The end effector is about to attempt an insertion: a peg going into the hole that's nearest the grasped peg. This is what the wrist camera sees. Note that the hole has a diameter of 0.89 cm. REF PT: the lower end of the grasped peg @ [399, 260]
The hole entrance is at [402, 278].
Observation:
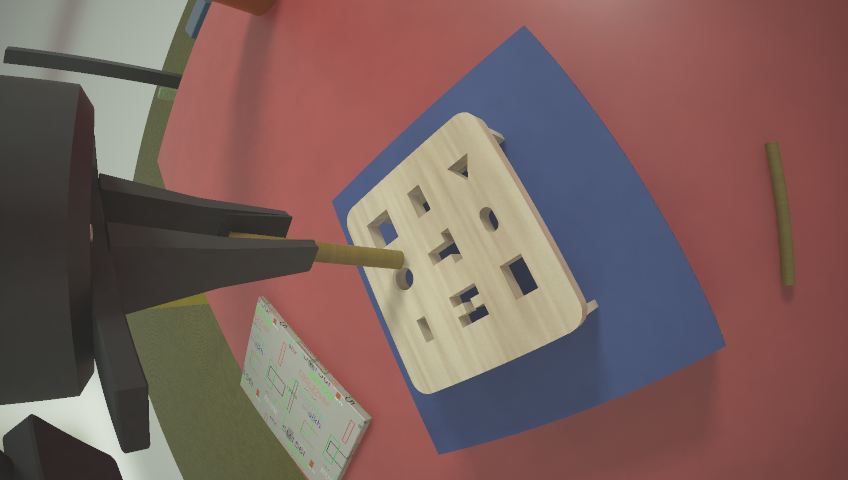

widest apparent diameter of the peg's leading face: 19 px
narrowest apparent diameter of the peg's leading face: 9 px
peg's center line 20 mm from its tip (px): [350, 255]
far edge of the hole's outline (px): [394, 279]
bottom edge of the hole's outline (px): [403, 290]
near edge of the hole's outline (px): [411, 278]
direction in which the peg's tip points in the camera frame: [0.85, 0.11, 0.51]
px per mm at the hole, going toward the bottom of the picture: 2.6
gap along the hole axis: 2 mm
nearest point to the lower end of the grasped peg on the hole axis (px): [400, 279]
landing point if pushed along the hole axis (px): [402, 259]

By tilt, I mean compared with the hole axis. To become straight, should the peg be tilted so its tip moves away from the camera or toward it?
It should be tilted so its tip moves away from the camera.

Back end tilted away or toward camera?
away

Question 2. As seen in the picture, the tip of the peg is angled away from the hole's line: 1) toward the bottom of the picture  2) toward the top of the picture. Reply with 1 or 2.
1
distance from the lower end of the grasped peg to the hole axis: 7 mm
